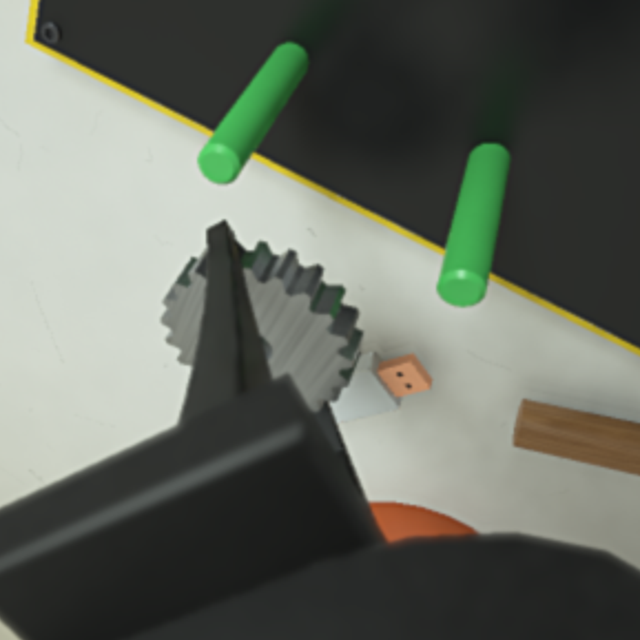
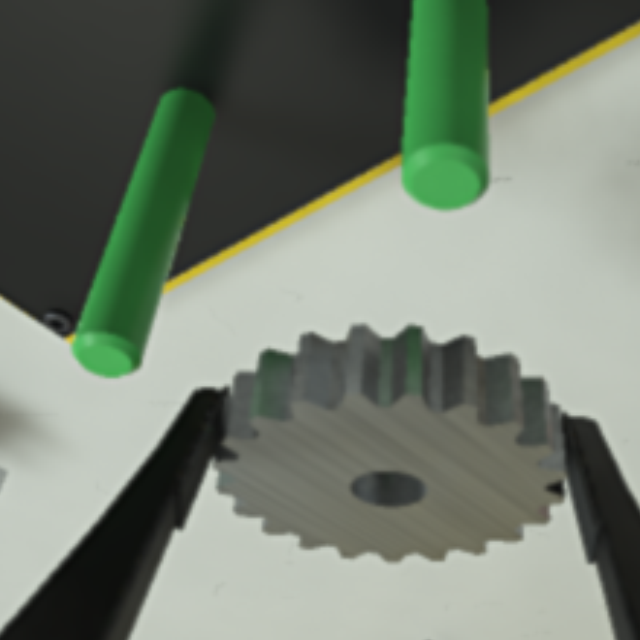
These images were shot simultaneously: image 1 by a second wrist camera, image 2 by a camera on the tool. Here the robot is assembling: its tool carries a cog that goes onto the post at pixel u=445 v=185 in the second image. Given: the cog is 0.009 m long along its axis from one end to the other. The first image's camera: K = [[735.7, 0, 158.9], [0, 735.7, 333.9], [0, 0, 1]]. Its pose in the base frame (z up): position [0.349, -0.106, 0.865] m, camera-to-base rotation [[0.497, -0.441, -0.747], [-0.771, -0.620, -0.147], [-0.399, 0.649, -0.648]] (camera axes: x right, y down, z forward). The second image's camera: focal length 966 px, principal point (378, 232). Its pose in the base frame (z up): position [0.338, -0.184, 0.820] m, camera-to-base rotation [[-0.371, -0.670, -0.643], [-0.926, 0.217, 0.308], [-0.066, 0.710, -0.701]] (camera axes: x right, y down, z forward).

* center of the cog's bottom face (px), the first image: (266, 318)
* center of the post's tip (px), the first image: (460, 292)
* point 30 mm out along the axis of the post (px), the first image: (434, 411)
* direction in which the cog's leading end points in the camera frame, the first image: [0.42, -0.67, 0.61]
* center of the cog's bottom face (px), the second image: (391, 423)
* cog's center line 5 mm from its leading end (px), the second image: (390, 460)
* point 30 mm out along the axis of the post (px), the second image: (437, 463)
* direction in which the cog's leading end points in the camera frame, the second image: [0.05, -0.74, 0.67]
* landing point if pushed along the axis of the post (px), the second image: (392, 415)
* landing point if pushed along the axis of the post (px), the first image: (267, 315)
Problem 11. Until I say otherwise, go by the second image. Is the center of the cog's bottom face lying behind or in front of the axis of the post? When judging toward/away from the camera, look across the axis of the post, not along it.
behind
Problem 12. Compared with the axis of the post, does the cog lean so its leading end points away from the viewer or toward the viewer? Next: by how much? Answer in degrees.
toward, 2.6°
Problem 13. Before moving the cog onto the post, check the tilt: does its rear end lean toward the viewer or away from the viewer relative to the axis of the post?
away
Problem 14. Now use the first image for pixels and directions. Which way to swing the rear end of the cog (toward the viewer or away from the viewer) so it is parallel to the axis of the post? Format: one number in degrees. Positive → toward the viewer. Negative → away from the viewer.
+2.5
